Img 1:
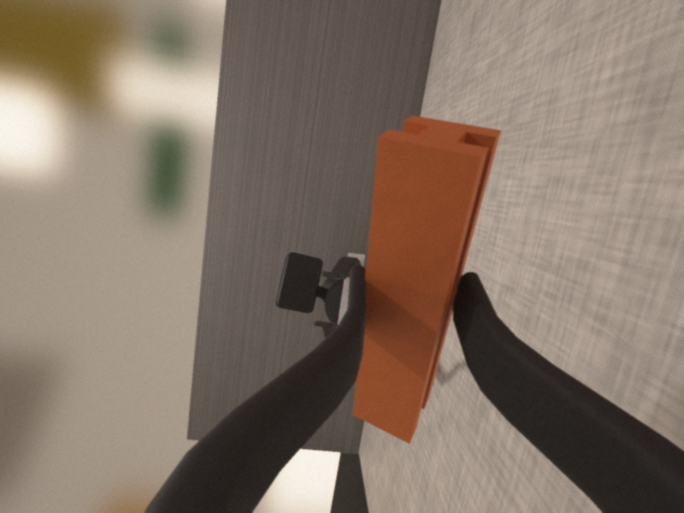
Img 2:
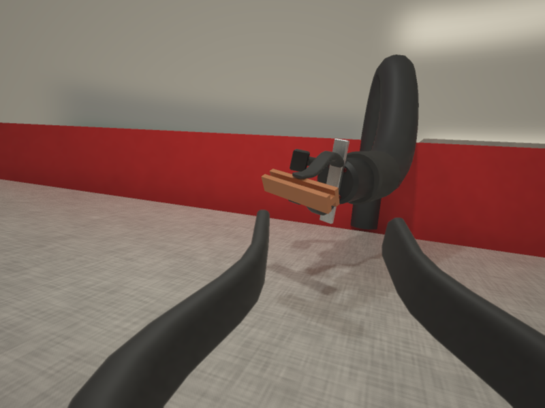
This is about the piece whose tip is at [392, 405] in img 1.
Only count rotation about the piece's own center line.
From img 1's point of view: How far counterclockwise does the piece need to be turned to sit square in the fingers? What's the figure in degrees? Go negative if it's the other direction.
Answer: +25
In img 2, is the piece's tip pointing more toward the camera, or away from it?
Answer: Toward
